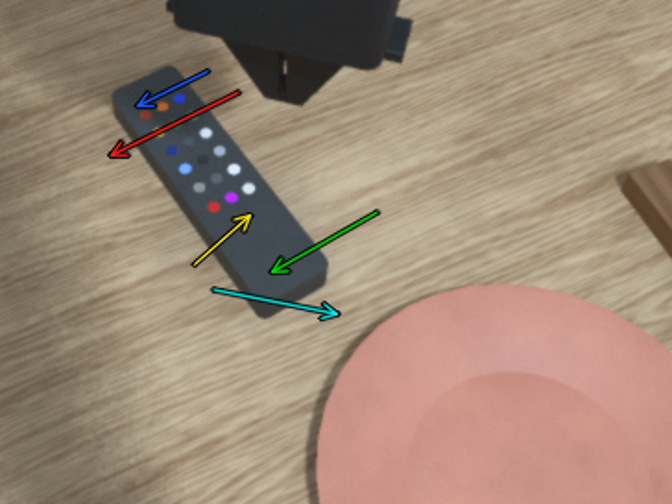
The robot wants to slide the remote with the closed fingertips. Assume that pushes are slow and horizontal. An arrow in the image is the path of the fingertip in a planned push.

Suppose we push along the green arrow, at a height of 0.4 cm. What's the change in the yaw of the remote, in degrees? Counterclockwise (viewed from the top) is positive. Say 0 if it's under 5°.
-20
